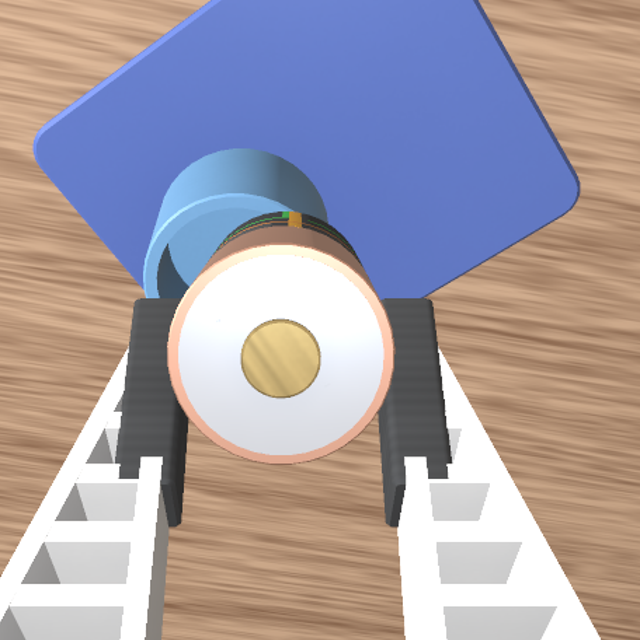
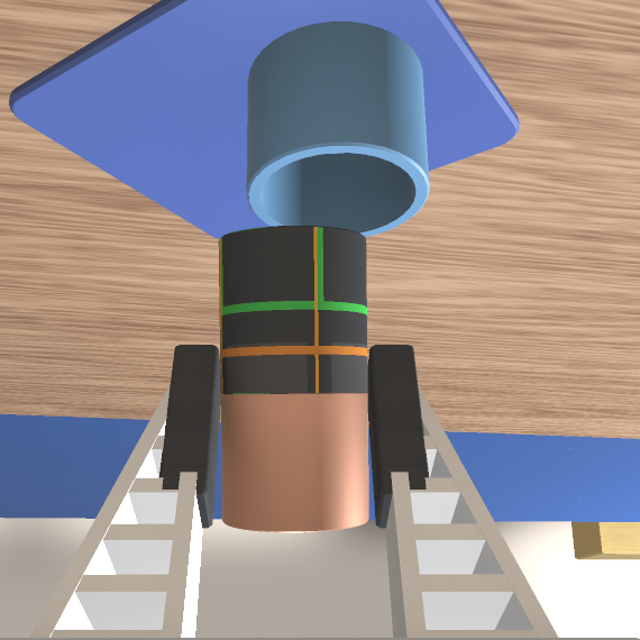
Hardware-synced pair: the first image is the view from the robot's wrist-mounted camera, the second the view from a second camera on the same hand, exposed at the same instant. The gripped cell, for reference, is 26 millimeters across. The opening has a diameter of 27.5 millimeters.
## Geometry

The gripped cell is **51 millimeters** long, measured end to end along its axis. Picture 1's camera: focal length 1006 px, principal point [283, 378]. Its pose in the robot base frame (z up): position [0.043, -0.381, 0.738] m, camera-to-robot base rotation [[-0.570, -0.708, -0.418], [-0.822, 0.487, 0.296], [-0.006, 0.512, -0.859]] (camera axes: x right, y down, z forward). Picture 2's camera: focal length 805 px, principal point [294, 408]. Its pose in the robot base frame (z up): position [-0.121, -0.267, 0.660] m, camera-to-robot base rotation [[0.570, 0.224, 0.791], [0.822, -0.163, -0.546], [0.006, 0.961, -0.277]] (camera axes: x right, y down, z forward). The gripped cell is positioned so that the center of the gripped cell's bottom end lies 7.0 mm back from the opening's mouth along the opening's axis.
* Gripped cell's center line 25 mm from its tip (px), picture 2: [294, 380]
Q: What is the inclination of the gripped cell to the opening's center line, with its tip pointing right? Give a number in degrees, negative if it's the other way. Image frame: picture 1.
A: 1
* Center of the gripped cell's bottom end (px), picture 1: [285, 292]
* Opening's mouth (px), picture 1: [238, 284]
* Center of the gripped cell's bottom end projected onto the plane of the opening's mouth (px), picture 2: [292, 204]
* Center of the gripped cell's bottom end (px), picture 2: [292, 239]
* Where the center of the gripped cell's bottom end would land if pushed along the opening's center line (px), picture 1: [285, 273]
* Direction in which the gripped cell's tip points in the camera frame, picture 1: [0.01, -0.23, 0.97]
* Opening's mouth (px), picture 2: [337, 197]
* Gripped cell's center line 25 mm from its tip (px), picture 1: [283, 319]
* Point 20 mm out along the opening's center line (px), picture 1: [232, 341]
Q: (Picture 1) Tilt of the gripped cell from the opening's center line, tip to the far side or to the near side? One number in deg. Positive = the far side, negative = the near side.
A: 17
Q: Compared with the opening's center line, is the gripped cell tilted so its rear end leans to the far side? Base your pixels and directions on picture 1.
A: No
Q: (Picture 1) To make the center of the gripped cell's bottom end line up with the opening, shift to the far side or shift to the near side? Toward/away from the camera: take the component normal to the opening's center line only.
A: Far side
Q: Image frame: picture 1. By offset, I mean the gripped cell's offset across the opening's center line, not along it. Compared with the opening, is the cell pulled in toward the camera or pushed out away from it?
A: Pulled in
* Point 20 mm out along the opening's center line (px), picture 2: [340, 302]
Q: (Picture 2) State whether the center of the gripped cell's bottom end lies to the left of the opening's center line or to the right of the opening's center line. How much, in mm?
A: Left, 8.1 mm
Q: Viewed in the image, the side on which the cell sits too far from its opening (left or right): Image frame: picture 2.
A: Left
